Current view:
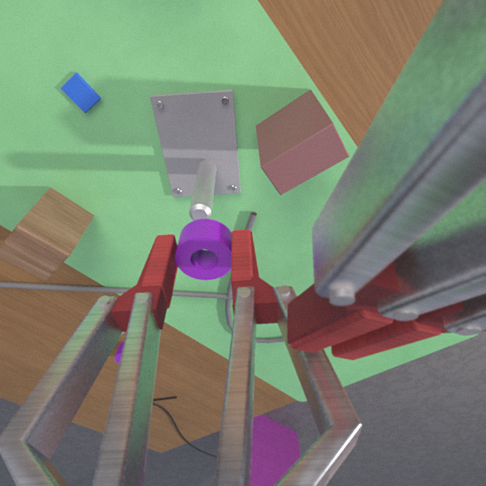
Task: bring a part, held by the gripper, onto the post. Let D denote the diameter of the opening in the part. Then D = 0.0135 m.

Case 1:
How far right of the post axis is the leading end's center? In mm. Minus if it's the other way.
5.5
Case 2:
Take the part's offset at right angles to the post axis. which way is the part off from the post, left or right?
right
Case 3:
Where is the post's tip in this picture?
(199, 215)
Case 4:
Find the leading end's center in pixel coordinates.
(206, 240)
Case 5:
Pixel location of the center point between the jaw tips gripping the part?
(205, 244)
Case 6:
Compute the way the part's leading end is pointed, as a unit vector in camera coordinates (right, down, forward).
[-0.02, -0.62, 0.78]
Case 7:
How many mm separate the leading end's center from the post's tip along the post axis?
22.3 mm
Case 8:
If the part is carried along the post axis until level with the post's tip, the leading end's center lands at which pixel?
(209, 215)
